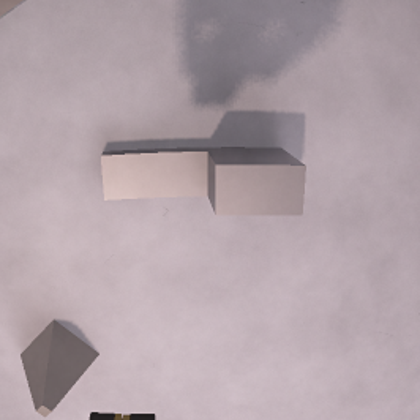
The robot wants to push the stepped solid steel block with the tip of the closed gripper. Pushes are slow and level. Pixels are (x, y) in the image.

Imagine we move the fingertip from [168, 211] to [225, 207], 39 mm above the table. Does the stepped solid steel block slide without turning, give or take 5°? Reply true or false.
false
